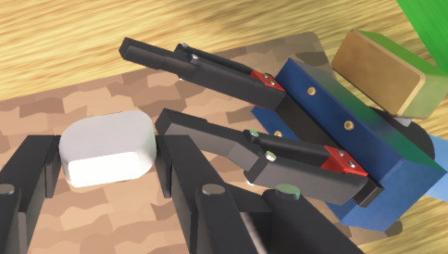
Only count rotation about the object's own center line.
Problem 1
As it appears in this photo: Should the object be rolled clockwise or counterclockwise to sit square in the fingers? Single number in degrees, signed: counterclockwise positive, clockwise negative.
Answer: -11
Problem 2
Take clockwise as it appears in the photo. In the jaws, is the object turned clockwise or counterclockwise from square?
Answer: Counterclockwise
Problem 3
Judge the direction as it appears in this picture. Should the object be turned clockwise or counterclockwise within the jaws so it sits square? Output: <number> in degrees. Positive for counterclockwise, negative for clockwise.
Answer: -11
